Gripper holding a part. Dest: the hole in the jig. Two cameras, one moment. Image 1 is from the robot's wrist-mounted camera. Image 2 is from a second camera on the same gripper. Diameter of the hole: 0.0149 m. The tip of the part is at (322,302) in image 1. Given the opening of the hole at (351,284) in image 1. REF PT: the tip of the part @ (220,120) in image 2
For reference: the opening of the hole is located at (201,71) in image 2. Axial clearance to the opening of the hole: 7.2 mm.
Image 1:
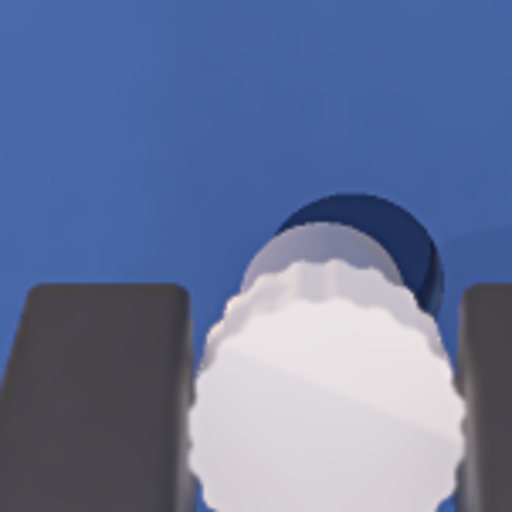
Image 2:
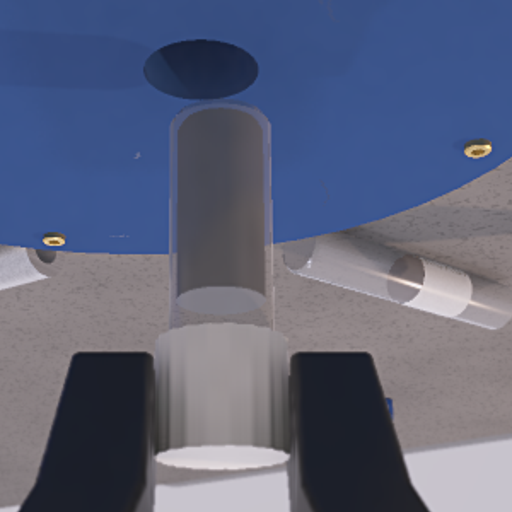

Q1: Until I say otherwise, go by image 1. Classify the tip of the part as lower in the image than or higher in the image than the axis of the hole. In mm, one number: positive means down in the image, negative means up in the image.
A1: 0.2

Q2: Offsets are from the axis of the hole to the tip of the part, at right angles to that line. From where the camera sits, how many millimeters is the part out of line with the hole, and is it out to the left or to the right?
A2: 2.4 mm, to the left

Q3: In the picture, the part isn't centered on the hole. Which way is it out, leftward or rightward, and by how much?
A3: Leftward, 2.4 mm
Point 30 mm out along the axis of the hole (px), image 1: (361,359)
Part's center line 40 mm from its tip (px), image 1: (325,421)
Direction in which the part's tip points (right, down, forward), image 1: [0.00, -0.17, 0.98]
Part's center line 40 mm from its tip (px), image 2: (222,430)
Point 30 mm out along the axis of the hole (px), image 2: (200,291)
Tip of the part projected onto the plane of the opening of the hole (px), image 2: (219,70)
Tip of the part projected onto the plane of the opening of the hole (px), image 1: (321,286)
